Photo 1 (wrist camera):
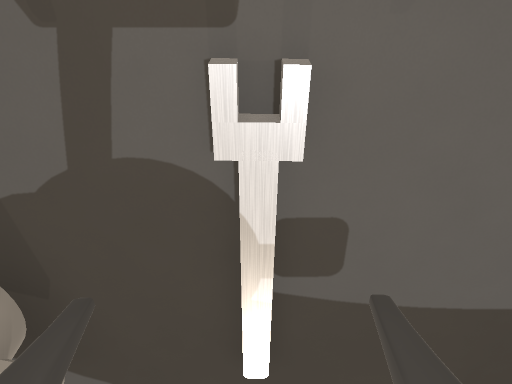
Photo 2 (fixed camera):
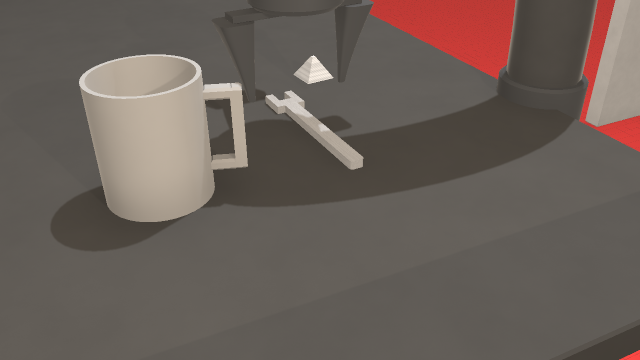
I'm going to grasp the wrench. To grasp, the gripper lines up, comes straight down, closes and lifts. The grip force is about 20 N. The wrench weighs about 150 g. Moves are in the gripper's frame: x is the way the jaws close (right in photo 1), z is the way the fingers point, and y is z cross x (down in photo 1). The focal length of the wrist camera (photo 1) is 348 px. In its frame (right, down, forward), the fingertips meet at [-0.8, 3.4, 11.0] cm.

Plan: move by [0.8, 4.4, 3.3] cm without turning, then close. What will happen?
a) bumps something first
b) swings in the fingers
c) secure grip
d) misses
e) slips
c
